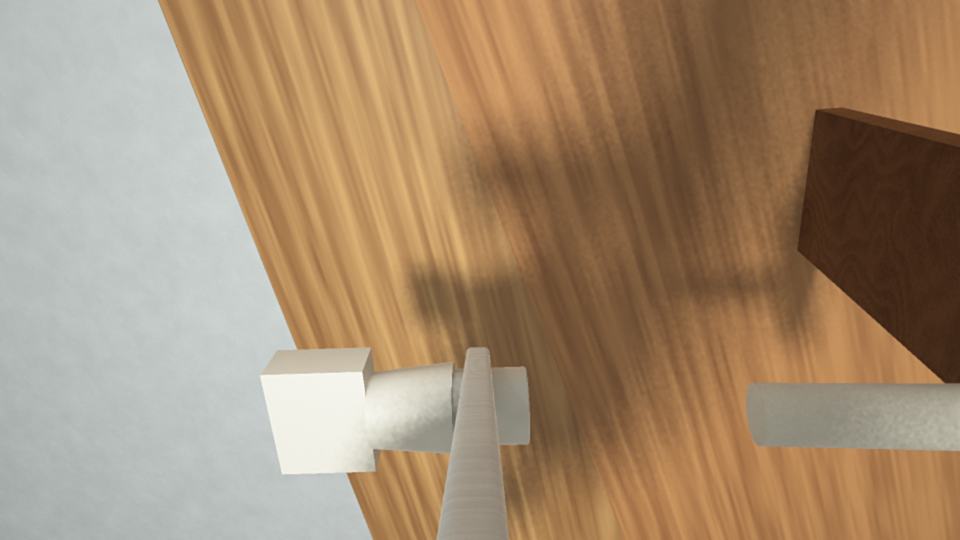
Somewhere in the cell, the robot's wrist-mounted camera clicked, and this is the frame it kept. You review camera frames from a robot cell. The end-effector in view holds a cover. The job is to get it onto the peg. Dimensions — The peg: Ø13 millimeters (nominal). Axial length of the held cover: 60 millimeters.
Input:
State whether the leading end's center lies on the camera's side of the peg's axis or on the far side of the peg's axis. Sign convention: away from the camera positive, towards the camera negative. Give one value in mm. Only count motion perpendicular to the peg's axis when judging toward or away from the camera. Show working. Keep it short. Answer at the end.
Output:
Leading end at (526, 404), peg at (755, 413)
Gap along the axis ≈ 49.1 mm
Pushed straight on, it lands at (745, 407)
Its miss has a component of 9.3 px away from the camera
Scale that way ≈ 1.38 px/mm
Offset = 9.3 / 1.38 = 6.7 mm
Answer: 6.7
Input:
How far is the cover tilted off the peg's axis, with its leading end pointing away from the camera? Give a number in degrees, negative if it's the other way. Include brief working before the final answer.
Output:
If it were straight, the cover would be seen about 95° from end-on
It's seen about 86° from end-on
Its rear end leans 95 - 86 = 9° towards the camera, so its leading end points away from the camera
Answer: 9
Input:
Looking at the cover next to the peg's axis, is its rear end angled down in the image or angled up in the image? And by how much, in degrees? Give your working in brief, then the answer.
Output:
Leading end at (526, 404)
50 mm back along its center line: (320, 411)
If it were straight, that would be at (332, 402)
The difference has a component of 8.8 px down in the image
At about 4.15 px/mm, that's 8.8 / 4.15 = 2.1 mm
Its rear end leans asin(2.1 / 50) = 2° that way, so its leading end points up in the image
Answer: Down, 2 degrees
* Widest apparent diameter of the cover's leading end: 78 px
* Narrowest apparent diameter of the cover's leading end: 5 px
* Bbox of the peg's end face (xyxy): [745, 382, 766, 446]
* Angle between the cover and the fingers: 90 degrees
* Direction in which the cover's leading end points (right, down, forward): [1.00, -0.03, -0.01]
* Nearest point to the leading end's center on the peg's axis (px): (524, 410)
